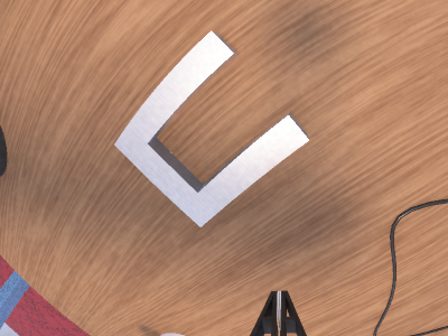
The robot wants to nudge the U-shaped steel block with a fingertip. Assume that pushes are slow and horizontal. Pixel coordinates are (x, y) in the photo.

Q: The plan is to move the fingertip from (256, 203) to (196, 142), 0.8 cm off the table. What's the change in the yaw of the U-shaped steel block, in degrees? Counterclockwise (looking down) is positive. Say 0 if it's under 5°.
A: 0
